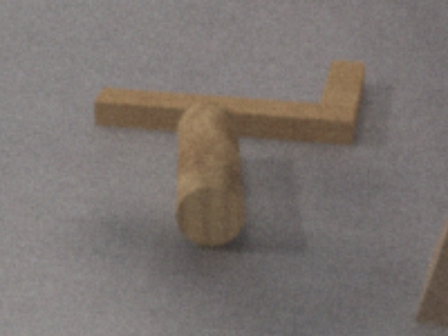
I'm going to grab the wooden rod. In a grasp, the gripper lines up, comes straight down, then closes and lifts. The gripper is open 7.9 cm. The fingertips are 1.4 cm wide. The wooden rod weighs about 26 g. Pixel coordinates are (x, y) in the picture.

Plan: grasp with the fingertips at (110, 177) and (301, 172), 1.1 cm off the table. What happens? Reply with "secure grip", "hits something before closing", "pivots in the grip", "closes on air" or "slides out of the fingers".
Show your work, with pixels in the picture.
Way in: clear.
The fingers overlap it by 1.5 cm from their tips.
Width at the pads: 2.5 cm
Once gripped, the pads press on it head-on.
Weight: about 26 g
Center of mass: (209, 170), 0.0 cm horizontally from the middle of where it's gripped
The pads can hold that.
Answer: secure grip
